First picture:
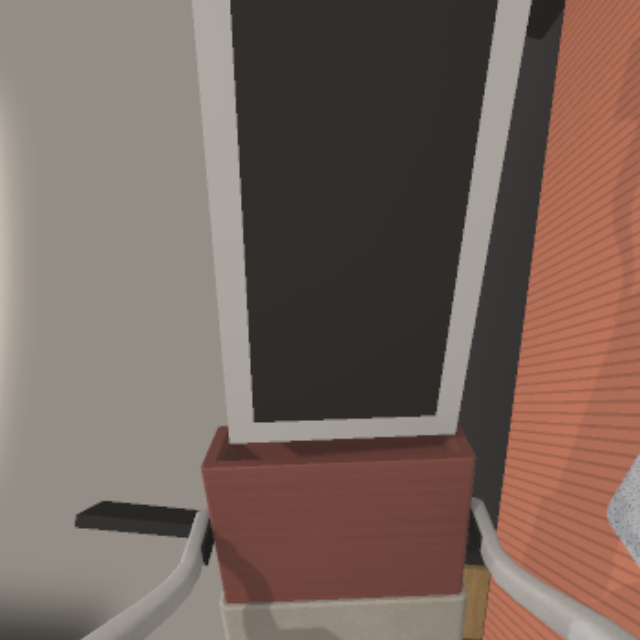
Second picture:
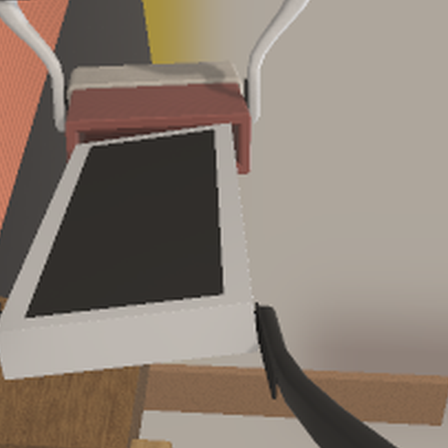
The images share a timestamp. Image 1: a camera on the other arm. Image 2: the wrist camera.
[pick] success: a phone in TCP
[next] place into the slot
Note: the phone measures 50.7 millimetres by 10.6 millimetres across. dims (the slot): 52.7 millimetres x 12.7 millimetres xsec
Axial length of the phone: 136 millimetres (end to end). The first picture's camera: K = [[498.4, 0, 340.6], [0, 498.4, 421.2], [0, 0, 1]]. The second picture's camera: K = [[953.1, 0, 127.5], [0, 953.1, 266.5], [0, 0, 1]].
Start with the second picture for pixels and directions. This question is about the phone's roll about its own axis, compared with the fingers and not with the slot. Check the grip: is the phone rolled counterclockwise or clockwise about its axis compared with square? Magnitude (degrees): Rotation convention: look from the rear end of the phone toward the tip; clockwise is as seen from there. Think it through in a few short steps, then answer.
Across its tip, its midline runs from (79, 160) to (232, 138)
Square in the fingers, that would run from (77, 148) to (233, 151)
So it's rolled about 9° counterclockwise
So: 9° counterclockwise

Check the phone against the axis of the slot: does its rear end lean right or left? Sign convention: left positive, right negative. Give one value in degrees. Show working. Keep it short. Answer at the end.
Tip at (155, 149)
50 mm back along its center line: (147, 199)
If it were straight, that would be at (159, 206)
The difference has a component of 11.6 px left
At about 3.6 px/mm, that's 11.6 / 3.6 = 3.2 mm
Its rear end leans asin(3.2 / 50) = 4° that way, so its tip points right
So: 4

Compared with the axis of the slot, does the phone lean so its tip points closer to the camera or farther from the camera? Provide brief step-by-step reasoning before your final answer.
If it were straight, the phone would be seen about 18° from end-on
It's seen about 16° from end-on
Its rear end leans 18 - 16 = 2° closer to the camera, so its tip points farther from the camera
So: Farther

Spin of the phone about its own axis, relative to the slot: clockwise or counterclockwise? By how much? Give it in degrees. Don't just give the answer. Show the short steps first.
Across its tip, its midline runs from (79, 160) to (232, 138)
Matched to the slot, that would run from (77, 151) to (233, 147)
So it's rolled about 7° counterclockwise
So: 7° counterclockwise
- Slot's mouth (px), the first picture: (337, 440)
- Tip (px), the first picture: (342, 426)
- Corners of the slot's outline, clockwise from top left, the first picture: (230, 432), (443, 424), (454, 449), (221, 458)
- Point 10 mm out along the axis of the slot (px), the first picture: (336, 402)
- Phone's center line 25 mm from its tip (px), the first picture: (347, 322)
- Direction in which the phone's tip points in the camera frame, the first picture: [-0.04, 0.87, 0.49]
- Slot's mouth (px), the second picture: (158, 148)
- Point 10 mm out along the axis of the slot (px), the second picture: (159, 158)
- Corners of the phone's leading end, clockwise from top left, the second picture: (76, 144), (230, 122), (234, 154), (81, 175)
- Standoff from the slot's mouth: 4.1 mm
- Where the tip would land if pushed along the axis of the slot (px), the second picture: (154, 145)
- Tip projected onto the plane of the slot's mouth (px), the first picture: (343, 442)
